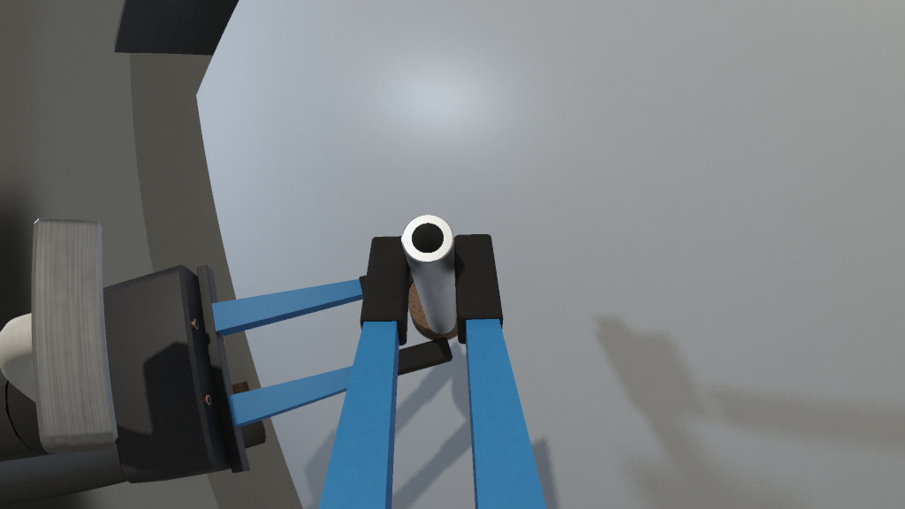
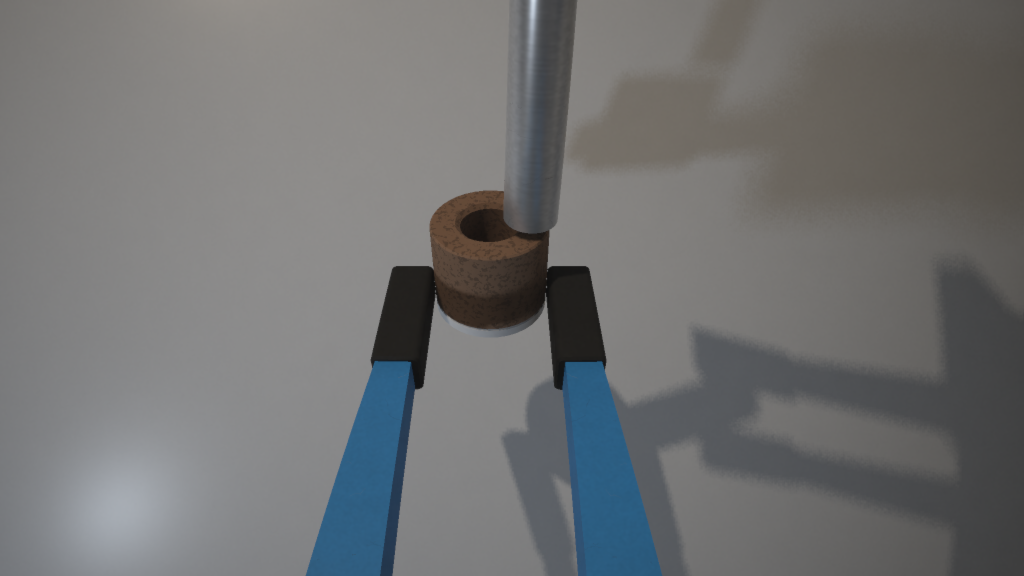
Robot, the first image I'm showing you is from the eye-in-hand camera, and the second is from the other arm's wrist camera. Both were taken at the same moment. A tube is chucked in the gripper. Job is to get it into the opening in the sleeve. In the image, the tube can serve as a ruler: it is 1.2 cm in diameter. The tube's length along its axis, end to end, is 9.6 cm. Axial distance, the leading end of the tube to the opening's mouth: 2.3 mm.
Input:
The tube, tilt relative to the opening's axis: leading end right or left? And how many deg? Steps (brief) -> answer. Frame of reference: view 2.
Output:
Leading end at (530, 216)
30 mm back along its center line: (538, 90)
If it were straight, that would be at (534, 88)
The difference has a component of 3.7 px right
At about 5.26 px/mm, that's 3.7 / 5.26 = 0.7 mm
Its tail end leans asin(0.7 / 30) = 1° that way, so its leading end points left
=> Left, 1 deg

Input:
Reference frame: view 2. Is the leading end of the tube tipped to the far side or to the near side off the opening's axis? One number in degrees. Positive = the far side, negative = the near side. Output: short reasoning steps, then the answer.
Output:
If it were straight, the tube would be seen about 56° from end-on
It's seen about 54° from end-on
Its tail end leans 56 - 54 = 2° to the near side, so its leading end points to the far side
=> 2

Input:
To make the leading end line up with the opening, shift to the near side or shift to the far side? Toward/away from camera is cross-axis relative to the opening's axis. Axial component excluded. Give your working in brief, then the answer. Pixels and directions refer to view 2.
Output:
View 2: leading end at (530, 216), opening at (489, 221)
View 1: leading end at (441, 319), opening at (439, 299)
Let g be the gap along the axis, d the offset away from view 2's camera, and s the offset to the right in view 2
s ≈ 9.1 mm
In view 2 it looks 0.8 mm out along the axis: 0.82 g + 0.57 d - 0.02 s = 0.8
In view 1 it looks 0.5 mm across the axis (right is positive): 0.98 d + 0.22 s = 0.5
Solving: g = 2.3 mm, d = -1.5 mm
=> Far side
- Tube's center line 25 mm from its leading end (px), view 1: (439, 306)
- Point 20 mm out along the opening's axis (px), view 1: (438, 286)
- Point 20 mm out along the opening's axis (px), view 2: (488, 141)
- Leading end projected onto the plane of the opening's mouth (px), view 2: (530, 225)
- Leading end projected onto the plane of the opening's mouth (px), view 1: (441, 320)

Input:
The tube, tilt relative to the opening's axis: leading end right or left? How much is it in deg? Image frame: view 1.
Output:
Right, 1 deg
